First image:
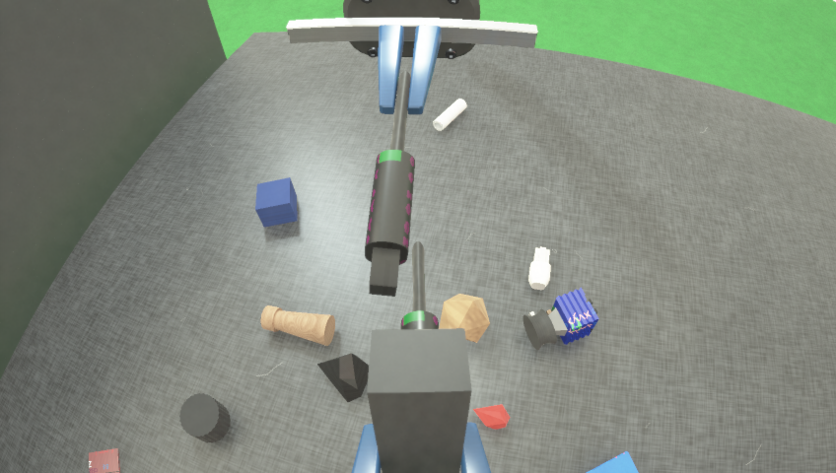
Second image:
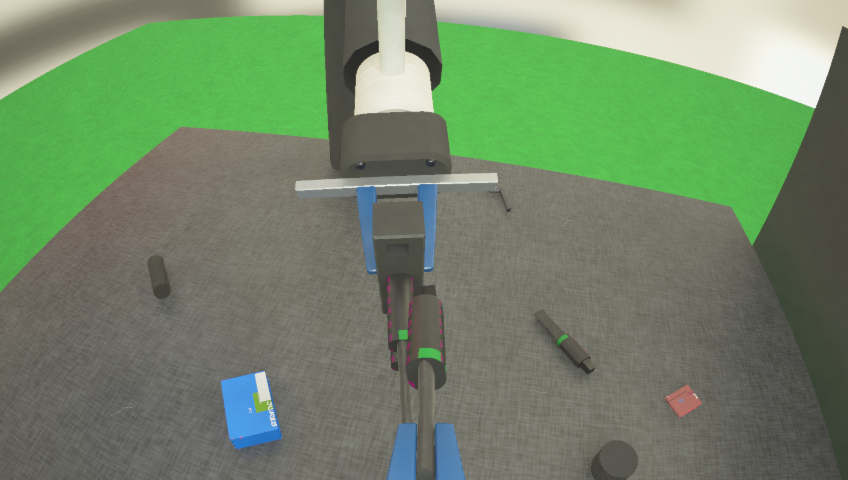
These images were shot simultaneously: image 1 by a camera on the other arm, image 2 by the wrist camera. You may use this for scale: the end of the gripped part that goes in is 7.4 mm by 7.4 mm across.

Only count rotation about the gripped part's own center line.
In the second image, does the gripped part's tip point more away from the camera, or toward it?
away

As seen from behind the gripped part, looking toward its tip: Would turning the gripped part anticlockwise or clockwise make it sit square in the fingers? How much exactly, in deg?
7° clockwise

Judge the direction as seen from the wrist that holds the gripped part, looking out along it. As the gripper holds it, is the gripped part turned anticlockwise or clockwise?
anticlockwise

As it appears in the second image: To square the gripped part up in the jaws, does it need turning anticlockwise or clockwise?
clockwise
